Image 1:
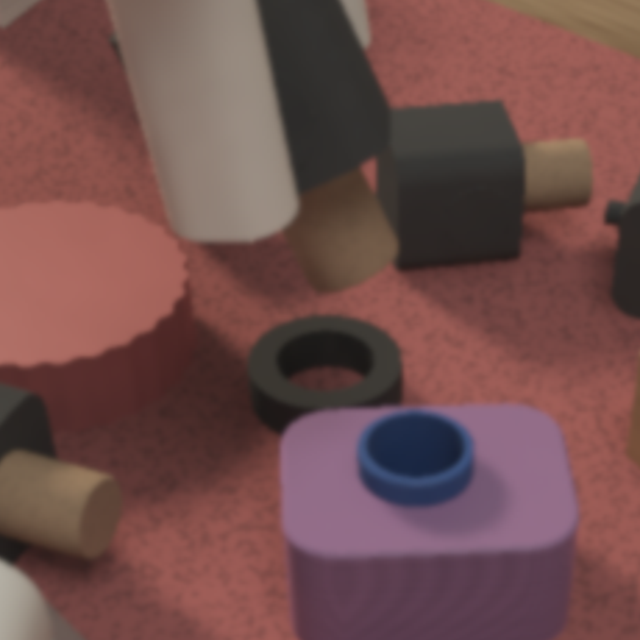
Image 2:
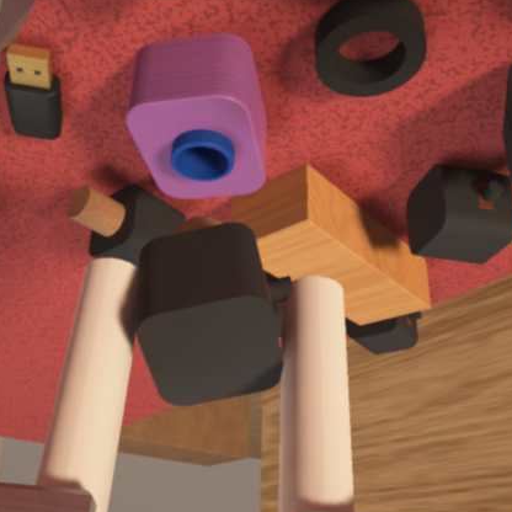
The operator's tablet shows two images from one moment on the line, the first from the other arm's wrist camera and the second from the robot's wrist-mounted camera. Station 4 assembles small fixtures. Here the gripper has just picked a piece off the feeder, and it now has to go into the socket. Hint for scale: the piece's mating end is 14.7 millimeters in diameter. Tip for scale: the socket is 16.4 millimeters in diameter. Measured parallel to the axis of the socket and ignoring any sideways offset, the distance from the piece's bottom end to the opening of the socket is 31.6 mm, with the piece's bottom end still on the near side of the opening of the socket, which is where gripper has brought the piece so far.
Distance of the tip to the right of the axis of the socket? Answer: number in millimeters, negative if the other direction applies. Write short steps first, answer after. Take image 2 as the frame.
Tip at (200, 238), socket at (202, 163)
Gap along the axis ≈ 31.6 mm
Pushed straight in, it lands at (208, 143)
Its miss has a component of 4.3 px to the right
Scale that way ≈ 3.36 px/mm
Offset = 4.3 / 3.36 = 1.3 mm
So: 1.3

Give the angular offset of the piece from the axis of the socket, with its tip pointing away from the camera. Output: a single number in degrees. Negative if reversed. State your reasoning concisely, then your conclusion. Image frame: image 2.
If it were straight, the piece would be seen about 60° from end-on
It's seen about 33° from end-on
Its back end leans 60 - 33 = 27° nearer to the camera, so its tip points further from the camera
So: 27

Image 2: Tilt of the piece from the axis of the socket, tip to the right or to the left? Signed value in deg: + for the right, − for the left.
-6

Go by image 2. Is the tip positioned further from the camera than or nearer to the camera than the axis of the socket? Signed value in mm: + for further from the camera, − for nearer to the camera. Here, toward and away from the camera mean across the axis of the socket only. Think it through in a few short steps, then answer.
Image 2: tip at (200, 238), socket at (202, 163)
Image 1: tip at (356, 268), socket at (415, 445)
Let g be the gap along the axis, d the offset away from image 2's camera, and s the offset to the right in image 2
s ≈ 1.3 mm
In image 2 it looks 19.6 mm out along the axis: 0.8 g + 0.6 d = 19.6
In image 1 it looks -9.1 mm across the axis (right is positive): 0.98 d + 0.2 s = -9.1
Solving: g = 31.7 mm, d = -9.6 mm
So: -9.6

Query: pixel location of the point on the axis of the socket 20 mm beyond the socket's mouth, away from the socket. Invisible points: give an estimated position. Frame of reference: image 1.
(416, 345)

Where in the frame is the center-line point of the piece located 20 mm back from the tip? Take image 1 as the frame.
(294, 146)

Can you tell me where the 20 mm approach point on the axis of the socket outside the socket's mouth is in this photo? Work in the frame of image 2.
(197, 219)

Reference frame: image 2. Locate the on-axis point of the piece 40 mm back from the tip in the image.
(211, 339)

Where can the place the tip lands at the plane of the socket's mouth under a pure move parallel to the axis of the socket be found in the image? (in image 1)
(360, 431)
